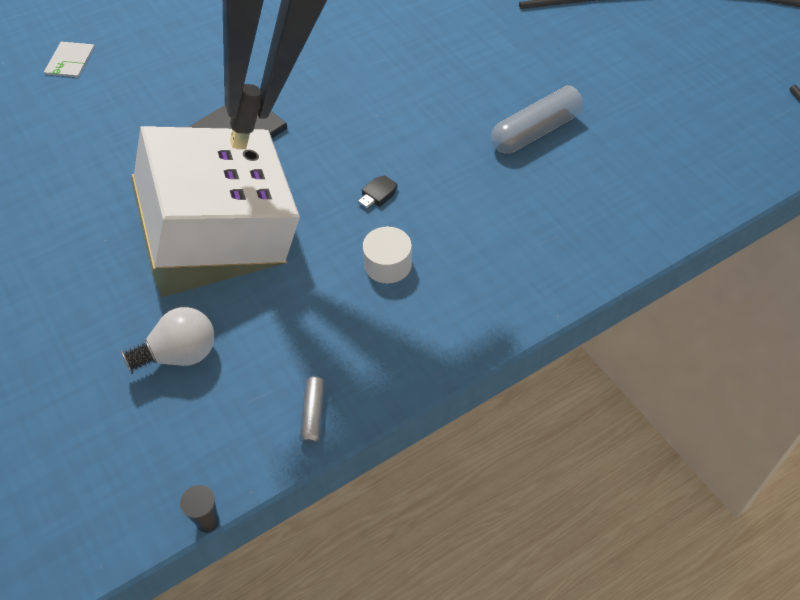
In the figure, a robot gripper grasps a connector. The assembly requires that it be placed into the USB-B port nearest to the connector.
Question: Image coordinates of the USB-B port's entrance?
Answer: (231, 174)
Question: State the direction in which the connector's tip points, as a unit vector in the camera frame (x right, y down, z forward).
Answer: [-0.31, 0.63, 0.71]
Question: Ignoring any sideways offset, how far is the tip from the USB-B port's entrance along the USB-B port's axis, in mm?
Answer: 20.4 mm
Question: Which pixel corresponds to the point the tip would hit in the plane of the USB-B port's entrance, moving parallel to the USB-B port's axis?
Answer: (230, 173)
